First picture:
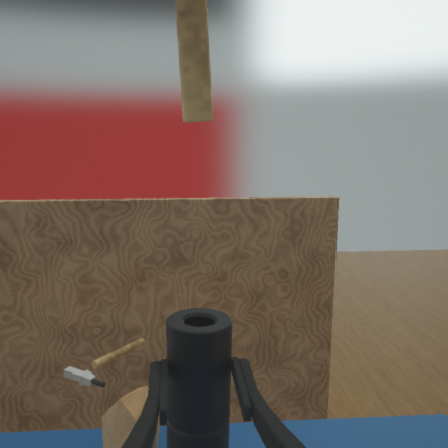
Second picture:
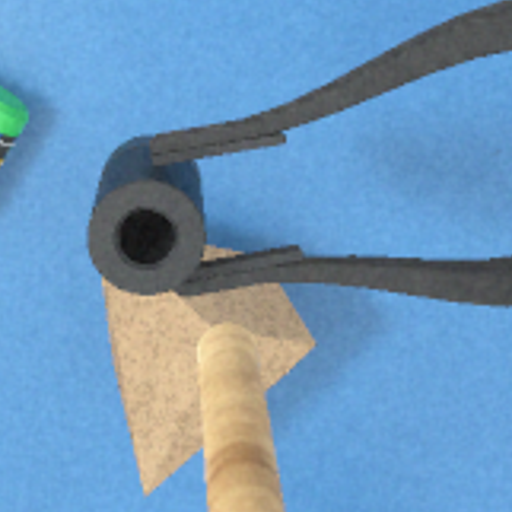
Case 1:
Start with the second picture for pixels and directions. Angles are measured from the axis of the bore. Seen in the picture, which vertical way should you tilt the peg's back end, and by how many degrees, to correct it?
Up, 4°
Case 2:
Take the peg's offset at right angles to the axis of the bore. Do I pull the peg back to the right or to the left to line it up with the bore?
left
